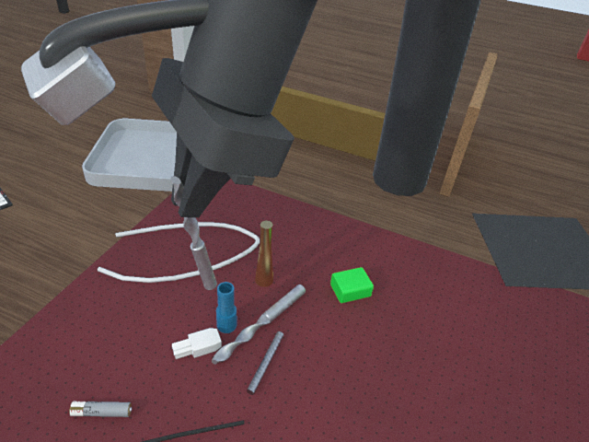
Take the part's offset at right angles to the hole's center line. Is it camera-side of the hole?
Yes.
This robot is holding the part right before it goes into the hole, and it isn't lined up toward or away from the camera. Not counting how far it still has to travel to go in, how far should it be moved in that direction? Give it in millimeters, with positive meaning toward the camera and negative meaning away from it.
-4.7 mm
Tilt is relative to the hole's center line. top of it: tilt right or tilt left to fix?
right
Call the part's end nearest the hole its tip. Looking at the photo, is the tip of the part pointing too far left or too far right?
It's pointing too far right.
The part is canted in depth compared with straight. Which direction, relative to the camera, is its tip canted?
Away from the camera
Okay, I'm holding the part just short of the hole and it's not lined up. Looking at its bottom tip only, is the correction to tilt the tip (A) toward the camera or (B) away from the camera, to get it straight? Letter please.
A
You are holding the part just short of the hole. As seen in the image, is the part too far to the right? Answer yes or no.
No
